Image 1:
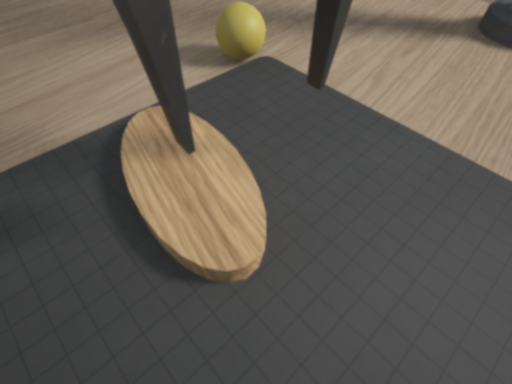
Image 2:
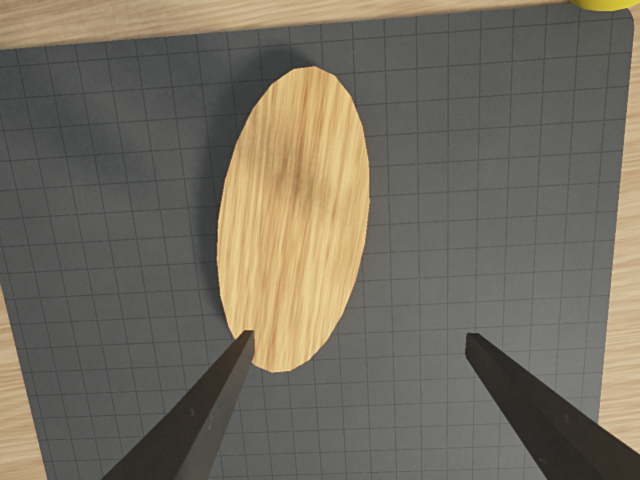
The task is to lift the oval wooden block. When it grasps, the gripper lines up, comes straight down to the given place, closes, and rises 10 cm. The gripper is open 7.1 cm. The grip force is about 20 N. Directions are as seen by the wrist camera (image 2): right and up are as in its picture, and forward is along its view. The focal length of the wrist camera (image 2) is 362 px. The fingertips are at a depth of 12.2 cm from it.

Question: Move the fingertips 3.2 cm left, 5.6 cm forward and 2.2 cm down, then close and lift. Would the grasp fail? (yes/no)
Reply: yes

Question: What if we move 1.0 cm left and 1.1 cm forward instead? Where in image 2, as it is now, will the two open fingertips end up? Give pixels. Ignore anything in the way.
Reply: [232, 332] and [424, 334]

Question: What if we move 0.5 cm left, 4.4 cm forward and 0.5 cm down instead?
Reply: [260, 325] and [415, 326]

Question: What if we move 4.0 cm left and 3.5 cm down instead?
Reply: [136, 442] and [345, 447]

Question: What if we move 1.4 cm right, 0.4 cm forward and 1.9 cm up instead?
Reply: [297, 283] and [502, 284]
